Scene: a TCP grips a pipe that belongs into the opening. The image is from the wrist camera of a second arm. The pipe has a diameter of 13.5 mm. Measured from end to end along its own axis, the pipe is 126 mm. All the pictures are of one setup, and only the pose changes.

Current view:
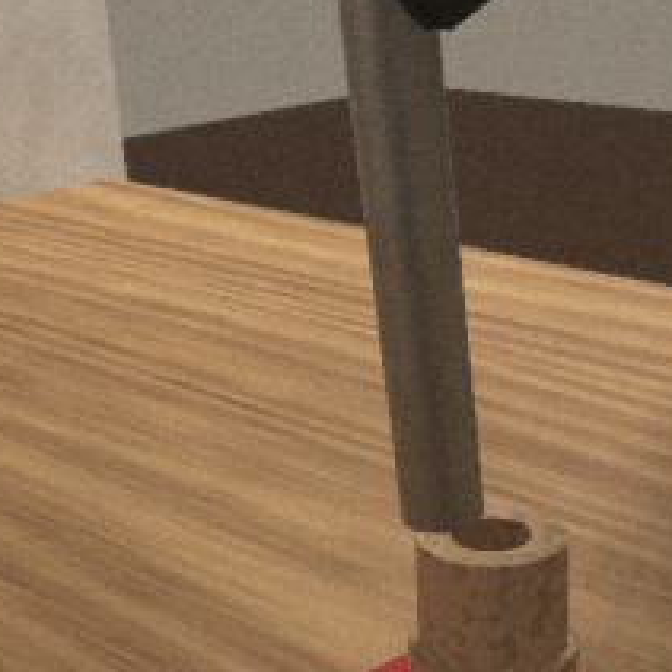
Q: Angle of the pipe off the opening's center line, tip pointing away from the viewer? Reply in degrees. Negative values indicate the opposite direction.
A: +3

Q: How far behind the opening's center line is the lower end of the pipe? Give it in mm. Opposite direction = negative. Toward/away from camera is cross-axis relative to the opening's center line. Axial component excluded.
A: -10.0

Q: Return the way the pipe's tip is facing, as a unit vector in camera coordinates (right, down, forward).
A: [0.11, 0.85, 0.51]

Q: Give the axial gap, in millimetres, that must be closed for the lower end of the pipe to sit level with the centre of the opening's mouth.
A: 8.2 mm

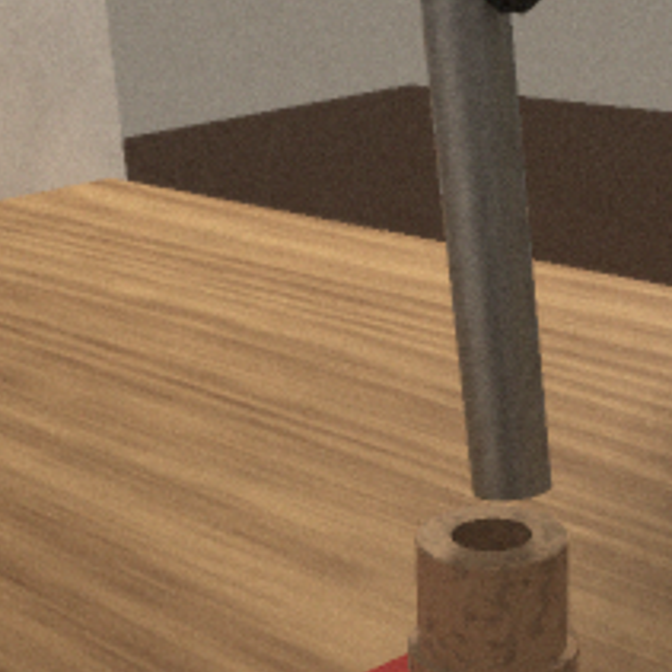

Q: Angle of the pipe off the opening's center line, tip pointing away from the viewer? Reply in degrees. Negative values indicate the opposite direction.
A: -6

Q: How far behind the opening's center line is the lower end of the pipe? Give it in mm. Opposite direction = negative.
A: +2.3

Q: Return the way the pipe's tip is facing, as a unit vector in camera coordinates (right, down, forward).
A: [0.12, 0.92, 0.37]

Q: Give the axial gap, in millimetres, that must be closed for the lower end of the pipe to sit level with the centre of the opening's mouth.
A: 7.3 mm

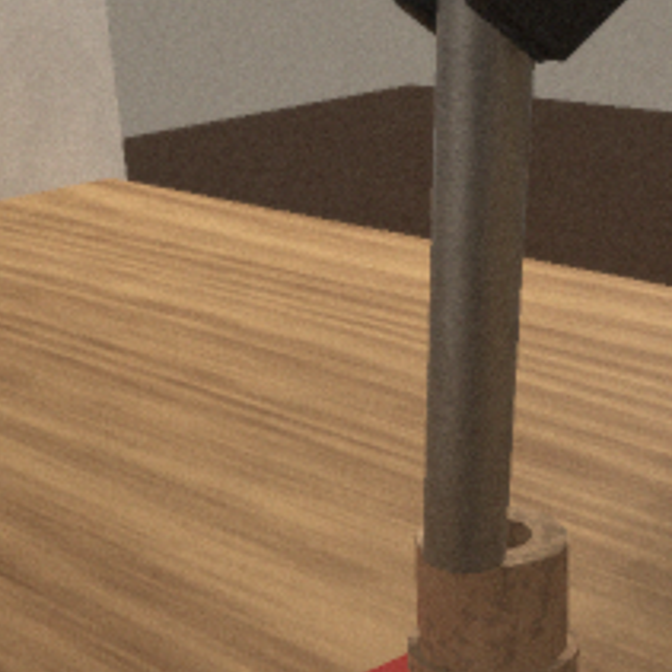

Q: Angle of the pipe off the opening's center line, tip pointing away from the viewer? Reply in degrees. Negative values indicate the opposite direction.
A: +2

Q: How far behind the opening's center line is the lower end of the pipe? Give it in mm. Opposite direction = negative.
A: -13.8

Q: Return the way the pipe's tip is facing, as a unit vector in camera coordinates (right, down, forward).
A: [-0.02, 0.86, 0.50]

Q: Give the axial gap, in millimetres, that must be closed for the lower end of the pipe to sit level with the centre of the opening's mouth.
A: 2.7 mm
